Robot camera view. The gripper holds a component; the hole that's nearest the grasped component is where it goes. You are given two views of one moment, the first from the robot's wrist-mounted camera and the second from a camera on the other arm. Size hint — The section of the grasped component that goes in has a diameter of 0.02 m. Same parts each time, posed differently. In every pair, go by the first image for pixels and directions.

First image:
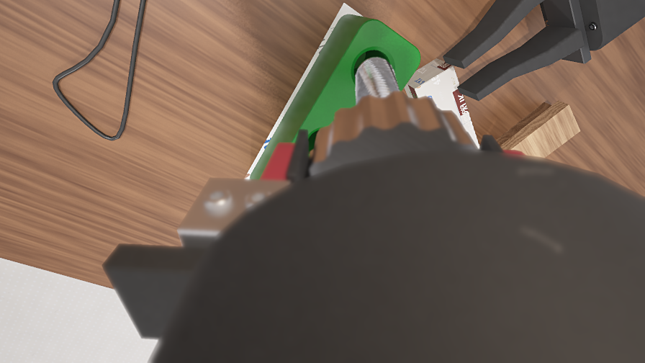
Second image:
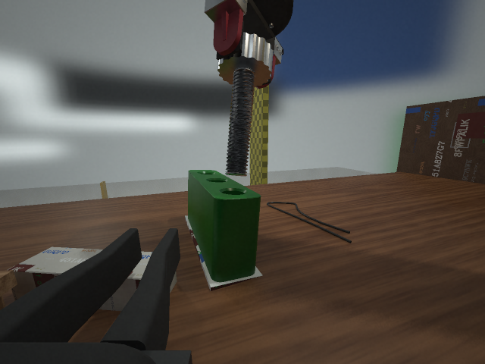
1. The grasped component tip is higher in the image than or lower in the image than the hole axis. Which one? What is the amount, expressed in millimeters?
lower, 0.1 mm
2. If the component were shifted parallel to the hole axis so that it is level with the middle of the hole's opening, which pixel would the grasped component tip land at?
(368, 70)
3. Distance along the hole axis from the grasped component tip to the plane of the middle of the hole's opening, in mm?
13.9 mm

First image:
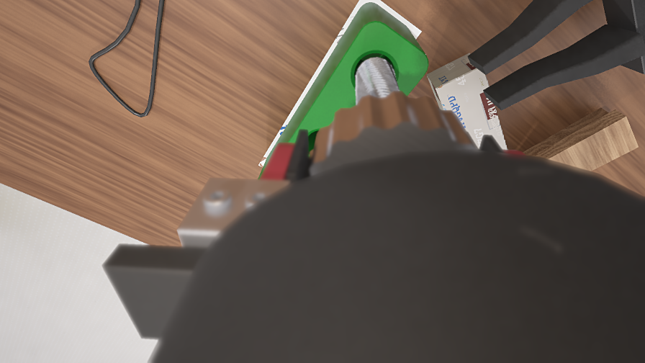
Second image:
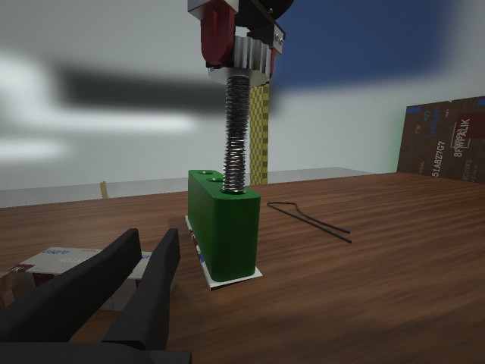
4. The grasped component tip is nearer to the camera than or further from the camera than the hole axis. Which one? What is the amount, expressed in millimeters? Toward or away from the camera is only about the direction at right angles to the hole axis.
0.0 mm
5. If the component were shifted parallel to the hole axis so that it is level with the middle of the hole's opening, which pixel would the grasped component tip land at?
(374, 74)
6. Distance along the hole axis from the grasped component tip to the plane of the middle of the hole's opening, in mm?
1.2 mm
